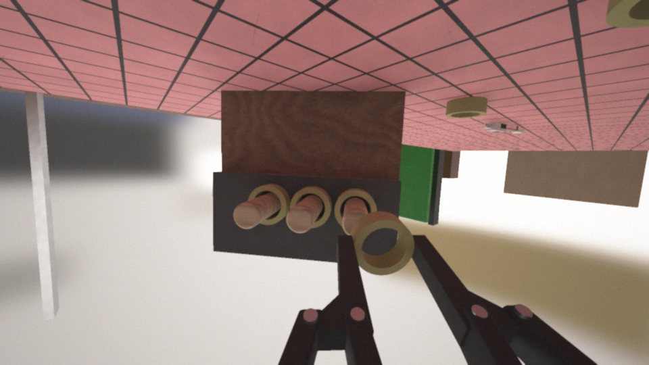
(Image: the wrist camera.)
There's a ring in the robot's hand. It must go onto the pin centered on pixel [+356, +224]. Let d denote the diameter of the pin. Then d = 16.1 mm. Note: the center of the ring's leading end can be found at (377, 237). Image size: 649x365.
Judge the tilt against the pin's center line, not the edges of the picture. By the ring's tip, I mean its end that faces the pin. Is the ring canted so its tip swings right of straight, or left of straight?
Left
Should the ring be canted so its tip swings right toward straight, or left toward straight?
Right
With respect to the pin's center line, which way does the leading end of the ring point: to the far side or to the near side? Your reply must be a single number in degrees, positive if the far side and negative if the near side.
-11
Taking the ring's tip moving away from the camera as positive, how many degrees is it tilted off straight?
-11°
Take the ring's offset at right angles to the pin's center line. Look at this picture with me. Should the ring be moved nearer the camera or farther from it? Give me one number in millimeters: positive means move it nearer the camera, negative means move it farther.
+7 mm
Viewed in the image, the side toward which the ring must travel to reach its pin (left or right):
Left
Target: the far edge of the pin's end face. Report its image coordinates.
(358, 236)
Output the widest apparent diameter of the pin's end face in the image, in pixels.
25 px
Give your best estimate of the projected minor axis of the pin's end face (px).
24 px
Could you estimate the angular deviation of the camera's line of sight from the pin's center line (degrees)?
16 degrees
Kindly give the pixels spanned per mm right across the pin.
1.8
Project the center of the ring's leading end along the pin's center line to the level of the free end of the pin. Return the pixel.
(376, 234)
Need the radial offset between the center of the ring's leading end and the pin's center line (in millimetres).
13 mm
